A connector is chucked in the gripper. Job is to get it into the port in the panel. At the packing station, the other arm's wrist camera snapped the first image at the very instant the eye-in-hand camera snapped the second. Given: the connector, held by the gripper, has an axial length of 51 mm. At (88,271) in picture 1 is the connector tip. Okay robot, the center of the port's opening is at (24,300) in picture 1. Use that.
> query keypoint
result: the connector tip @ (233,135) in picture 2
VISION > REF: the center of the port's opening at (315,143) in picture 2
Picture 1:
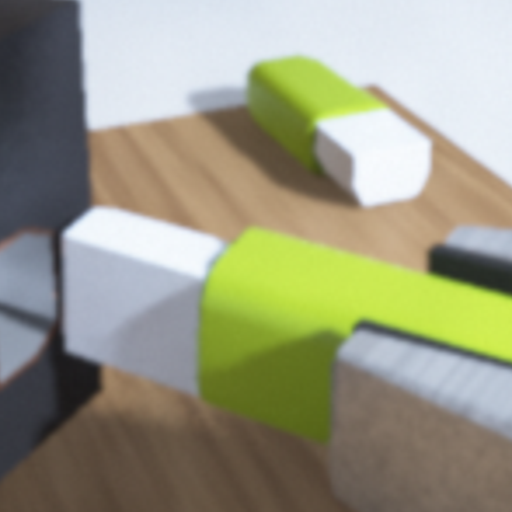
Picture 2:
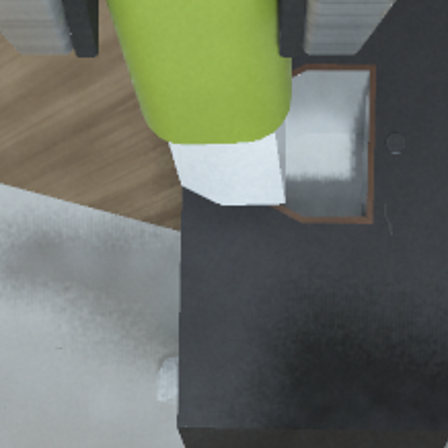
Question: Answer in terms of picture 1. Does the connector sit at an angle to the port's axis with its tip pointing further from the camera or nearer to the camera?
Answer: Nearer

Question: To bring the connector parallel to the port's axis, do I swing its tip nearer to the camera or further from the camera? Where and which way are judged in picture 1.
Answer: Further

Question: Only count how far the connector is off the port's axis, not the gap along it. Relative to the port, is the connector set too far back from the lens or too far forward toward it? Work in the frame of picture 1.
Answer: Too far back from the lens, 6.7 mm.

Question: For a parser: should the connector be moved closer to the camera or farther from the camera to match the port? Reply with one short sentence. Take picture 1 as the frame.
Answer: It should be moved closer to the camera.

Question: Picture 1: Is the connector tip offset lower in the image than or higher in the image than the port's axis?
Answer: Higher

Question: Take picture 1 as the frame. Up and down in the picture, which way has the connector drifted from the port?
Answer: Up

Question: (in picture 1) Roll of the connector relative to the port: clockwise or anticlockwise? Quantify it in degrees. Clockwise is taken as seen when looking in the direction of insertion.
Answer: Anticlockwise, 1°

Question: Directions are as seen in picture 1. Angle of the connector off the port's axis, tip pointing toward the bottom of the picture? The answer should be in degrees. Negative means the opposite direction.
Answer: -1

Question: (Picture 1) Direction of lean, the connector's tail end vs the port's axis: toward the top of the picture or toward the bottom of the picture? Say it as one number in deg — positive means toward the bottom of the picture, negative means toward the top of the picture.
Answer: +1

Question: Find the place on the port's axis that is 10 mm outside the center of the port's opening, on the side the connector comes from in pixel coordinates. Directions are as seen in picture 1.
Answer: (101,323)

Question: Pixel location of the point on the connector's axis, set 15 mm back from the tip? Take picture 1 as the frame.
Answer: (209,309)

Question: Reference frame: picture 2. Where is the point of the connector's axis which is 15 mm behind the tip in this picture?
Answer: (218,62)

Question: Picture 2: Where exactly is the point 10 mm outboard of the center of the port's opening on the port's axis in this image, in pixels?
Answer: (316,104)

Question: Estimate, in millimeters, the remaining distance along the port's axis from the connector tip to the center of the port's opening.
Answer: 2.8 mm

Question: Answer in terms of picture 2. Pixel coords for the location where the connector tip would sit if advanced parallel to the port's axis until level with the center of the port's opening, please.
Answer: (234,145)

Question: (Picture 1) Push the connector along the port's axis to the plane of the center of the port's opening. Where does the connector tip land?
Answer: (68,265)

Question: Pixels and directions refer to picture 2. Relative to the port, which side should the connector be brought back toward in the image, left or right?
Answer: Right

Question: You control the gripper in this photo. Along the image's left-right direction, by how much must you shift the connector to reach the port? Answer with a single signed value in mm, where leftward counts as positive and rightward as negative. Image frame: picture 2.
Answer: -8.4 mm
